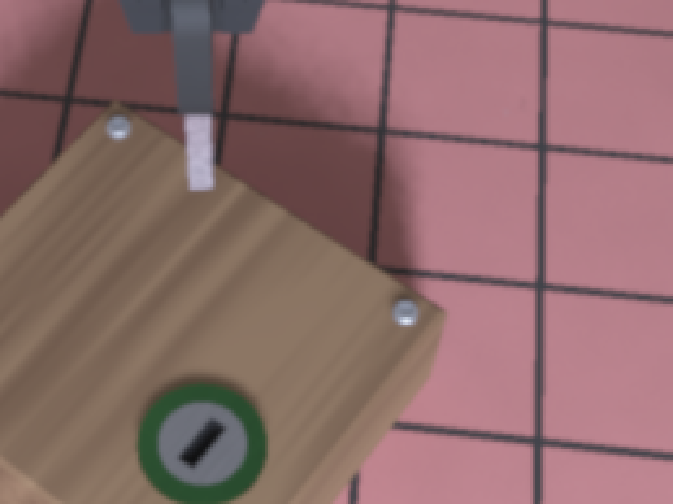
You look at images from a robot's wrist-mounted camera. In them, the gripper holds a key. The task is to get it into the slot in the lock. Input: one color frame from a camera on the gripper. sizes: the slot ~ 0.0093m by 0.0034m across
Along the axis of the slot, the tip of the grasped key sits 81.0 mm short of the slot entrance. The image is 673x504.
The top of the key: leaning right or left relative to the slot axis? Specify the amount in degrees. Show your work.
Tip at (201, 175)
20 mm back along its center line: (196, 67)
If it were straight, that would be at (201, 78)
The difference has a component of 4.9 px left
At about 8.89 px/mm, that's 4.9 / 8.89 = 0.6 mm
Its top leans asin(0.6 / 20) = 2° that way, so its tip points right
Answer: 2° left
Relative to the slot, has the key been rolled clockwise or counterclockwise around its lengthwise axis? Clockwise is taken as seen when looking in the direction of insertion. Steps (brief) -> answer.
Across its tip, its midline runs from (190, 175) to (213, 175)
Matched to the slot, that would run from (193, 170) to (210, 180)
So it's rolled about 38° counterclockwise
Answer: Counterclockwise
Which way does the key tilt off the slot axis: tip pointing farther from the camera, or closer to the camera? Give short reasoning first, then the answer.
Tip at (201, 175)
20 mm back along its center line: (196, 67)
If it were straight, that would be at (201, 78)
The difference has a component of 11.4 px farther from the camera
At about 7.14 px/mm, that's 11.4 / 7.14 = 1.6 mm
Its top leans asin(1.6 / 20) = 5° that way, so its tip points closer to the camera
Answer: Closer
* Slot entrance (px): (202, 443)
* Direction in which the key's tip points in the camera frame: [0.03, 0.60, 0.80]
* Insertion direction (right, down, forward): [0.01, 0.53, 0.85]
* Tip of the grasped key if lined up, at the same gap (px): (201, 175)
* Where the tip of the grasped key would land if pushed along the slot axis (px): (202, 443)
